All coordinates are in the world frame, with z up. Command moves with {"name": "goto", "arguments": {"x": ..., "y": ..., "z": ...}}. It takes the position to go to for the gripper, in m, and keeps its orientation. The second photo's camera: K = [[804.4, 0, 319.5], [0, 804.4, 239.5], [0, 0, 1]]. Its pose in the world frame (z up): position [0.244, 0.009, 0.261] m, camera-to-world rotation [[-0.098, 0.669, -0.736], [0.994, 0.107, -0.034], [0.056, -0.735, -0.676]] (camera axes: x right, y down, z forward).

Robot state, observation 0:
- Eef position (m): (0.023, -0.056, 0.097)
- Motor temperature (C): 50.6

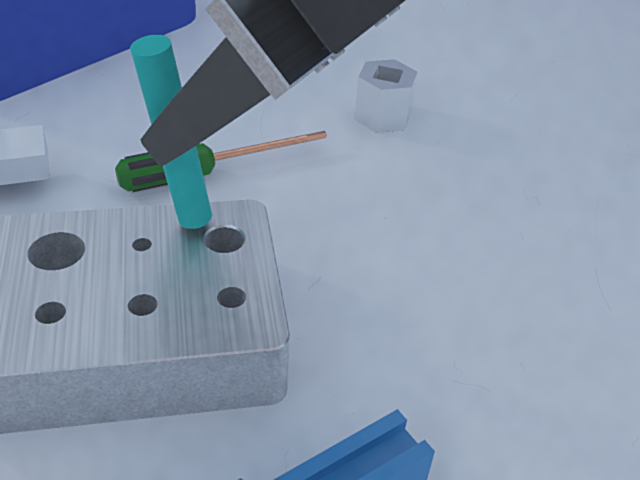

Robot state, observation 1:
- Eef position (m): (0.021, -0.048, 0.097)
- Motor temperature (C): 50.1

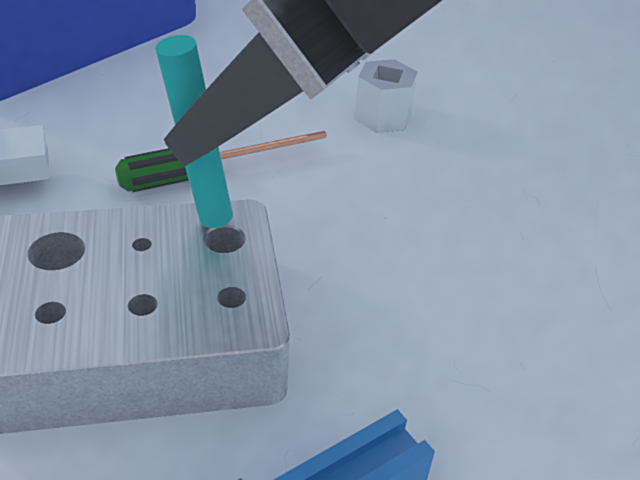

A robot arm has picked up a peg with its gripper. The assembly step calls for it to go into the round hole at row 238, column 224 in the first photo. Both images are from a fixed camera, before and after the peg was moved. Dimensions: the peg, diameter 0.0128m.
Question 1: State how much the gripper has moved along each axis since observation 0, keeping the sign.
(-0.002, 0.008, 0.000)
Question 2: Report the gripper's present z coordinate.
0.097
